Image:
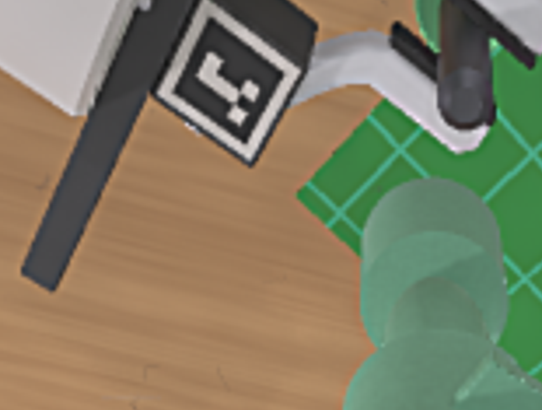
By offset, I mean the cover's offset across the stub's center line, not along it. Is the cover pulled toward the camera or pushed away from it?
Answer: pushed
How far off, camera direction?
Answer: 5.2 mm too far from the camera.
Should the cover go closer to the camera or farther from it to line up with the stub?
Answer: Closer
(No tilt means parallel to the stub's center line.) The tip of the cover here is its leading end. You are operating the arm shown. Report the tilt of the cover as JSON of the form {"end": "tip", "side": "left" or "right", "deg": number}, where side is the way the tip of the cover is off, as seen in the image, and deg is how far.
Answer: {"end": "tip", "side": "left", "deg": 2}
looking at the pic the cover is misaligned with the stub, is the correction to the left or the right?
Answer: to the right
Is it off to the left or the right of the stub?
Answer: left
